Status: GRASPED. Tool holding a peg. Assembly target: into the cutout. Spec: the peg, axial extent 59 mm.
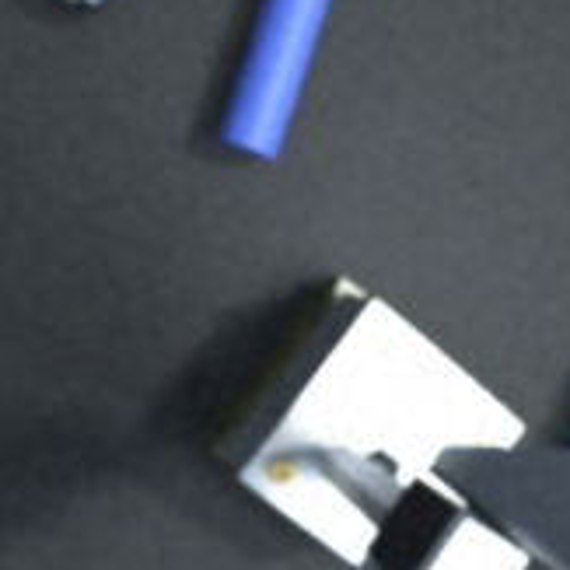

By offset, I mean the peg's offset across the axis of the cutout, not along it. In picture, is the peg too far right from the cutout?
No

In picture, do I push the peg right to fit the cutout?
Yes

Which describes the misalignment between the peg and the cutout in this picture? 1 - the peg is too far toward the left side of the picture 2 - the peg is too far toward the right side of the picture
1

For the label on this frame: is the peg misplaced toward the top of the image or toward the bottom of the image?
Top

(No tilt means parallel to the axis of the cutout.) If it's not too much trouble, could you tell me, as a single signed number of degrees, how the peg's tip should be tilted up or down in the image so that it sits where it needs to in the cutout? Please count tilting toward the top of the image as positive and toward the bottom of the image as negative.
+2°

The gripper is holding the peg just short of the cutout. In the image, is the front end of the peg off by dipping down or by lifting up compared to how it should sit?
down
